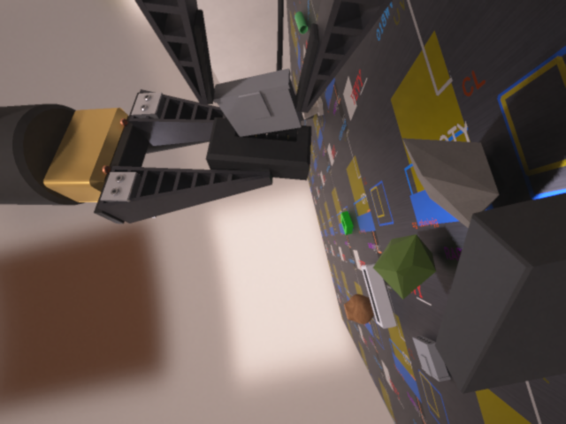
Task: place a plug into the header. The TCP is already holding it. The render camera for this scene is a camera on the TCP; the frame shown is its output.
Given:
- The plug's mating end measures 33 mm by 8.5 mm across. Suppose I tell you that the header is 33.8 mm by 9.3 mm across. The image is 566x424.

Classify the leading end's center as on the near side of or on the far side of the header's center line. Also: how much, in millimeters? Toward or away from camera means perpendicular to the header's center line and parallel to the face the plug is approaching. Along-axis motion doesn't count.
near side, 2.1 mm
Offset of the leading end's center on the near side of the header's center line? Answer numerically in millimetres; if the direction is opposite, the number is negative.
2.1
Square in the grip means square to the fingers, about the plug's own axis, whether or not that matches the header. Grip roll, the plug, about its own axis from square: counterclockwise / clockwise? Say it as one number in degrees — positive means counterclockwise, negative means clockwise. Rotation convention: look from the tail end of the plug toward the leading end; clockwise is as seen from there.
-3
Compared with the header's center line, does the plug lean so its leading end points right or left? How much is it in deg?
right, 18 degrees
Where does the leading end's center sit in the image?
(270, 125)
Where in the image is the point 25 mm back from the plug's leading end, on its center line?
(251, 88)
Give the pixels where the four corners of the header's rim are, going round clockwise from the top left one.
(237, 122), (297, 128), (296, 141), (234, 136)
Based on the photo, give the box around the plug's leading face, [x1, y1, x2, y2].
[240, 113, 301, 137]
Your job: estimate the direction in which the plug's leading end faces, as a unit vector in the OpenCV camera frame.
[0.28, 0.36, 0.89]
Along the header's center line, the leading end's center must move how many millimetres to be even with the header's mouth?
7.9 mm
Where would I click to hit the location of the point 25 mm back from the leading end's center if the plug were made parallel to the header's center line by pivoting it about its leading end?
(269, 86)
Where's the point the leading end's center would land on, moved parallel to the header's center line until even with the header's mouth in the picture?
(270, 135)
